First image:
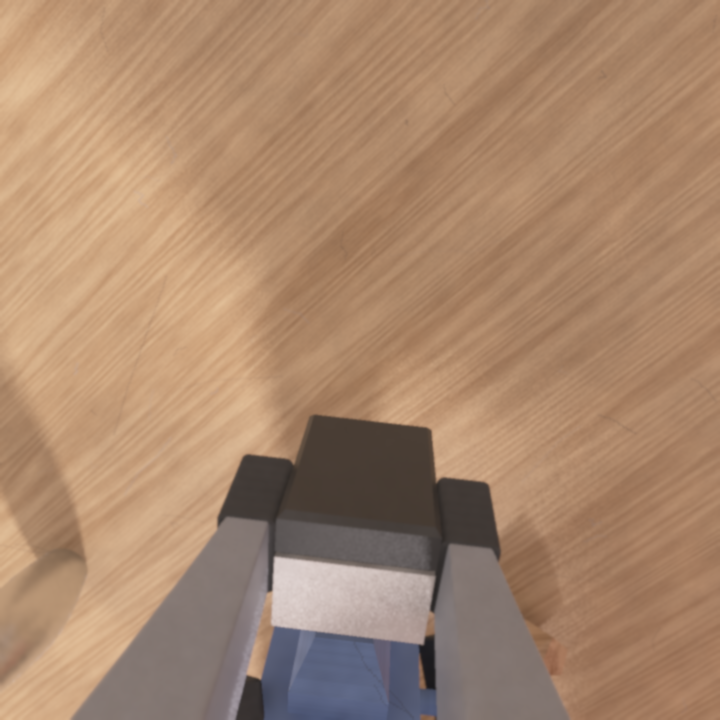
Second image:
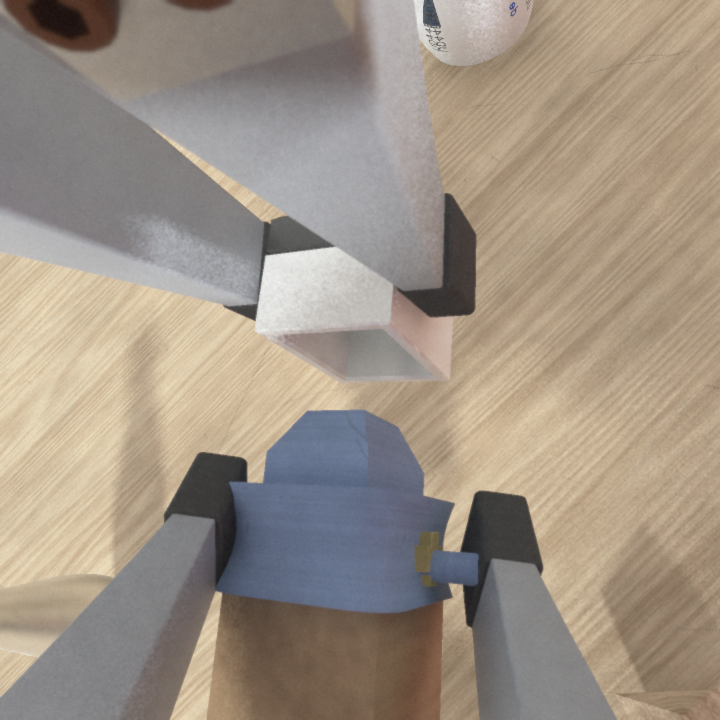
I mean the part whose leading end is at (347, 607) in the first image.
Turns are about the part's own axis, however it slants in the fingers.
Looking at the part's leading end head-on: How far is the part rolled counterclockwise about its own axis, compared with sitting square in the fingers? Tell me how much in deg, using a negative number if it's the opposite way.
-25

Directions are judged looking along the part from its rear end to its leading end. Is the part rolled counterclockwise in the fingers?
Yes

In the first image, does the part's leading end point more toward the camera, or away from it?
Toward

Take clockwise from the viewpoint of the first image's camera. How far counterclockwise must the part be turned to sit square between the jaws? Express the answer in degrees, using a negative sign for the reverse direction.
25

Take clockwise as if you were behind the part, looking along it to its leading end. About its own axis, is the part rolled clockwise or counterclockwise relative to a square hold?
Counterclockwise
